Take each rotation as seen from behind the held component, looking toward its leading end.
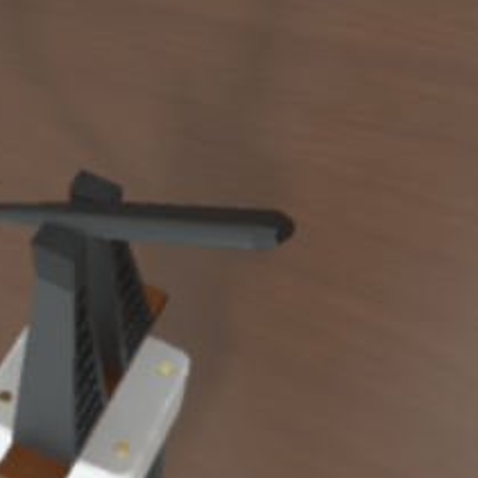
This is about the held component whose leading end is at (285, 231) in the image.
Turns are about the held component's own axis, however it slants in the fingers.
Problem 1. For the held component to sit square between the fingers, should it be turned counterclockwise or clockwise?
clockwise
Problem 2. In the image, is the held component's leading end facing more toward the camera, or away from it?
toward
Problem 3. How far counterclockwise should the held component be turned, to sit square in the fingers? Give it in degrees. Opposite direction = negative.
-26
